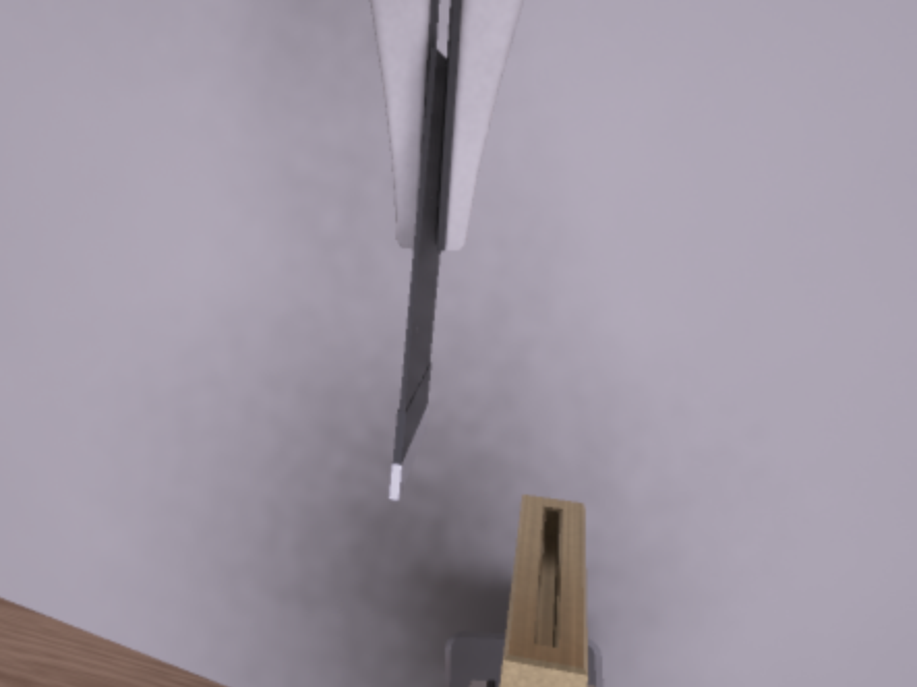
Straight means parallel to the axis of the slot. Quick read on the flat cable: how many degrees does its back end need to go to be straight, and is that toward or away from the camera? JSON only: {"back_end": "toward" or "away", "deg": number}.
{"back_end": "toward", "deg": 8}
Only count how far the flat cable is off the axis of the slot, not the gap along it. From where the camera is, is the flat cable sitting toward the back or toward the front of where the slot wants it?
back
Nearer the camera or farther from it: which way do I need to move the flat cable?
Nearer the camera.
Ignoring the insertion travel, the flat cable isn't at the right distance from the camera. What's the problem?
It's too far from the camera.
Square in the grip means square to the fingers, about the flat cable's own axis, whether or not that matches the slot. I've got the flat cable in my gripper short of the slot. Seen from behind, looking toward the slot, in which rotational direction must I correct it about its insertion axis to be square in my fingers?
Counter-clockwise
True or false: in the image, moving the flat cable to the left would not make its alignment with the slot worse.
False
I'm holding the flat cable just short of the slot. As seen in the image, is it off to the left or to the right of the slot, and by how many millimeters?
To the left, 16.9 mm
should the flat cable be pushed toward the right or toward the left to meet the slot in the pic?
toward the right
